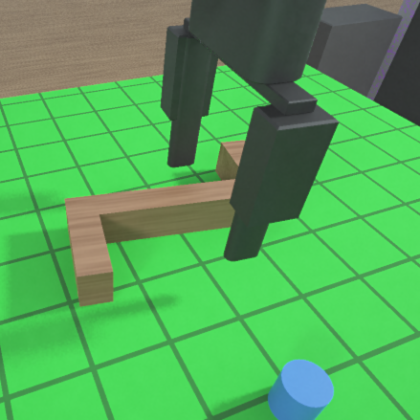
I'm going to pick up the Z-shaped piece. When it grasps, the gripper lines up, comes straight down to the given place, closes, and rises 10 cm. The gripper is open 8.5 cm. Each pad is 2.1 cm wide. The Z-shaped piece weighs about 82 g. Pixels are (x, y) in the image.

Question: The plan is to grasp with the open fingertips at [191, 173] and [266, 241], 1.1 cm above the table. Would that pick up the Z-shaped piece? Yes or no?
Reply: Yes
